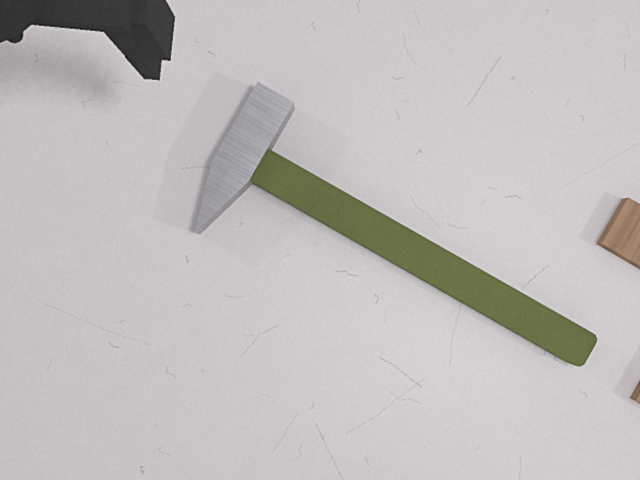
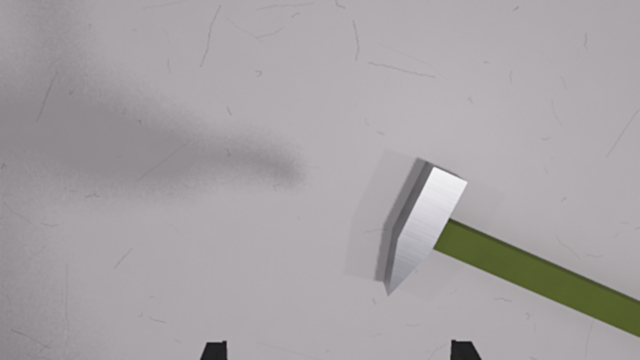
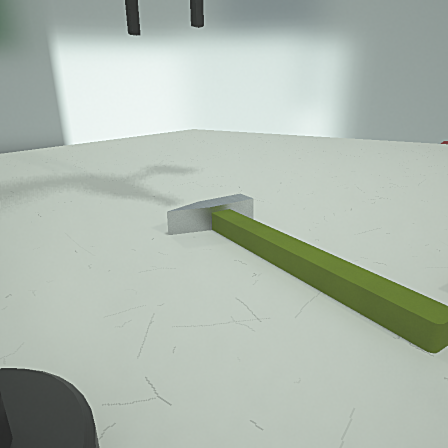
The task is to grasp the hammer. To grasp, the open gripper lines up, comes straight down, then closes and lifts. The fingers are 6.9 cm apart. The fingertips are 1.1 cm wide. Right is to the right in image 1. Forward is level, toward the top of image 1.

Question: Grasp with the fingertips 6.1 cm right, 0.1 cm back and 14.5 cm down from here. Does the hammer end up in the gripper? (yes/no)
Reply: no
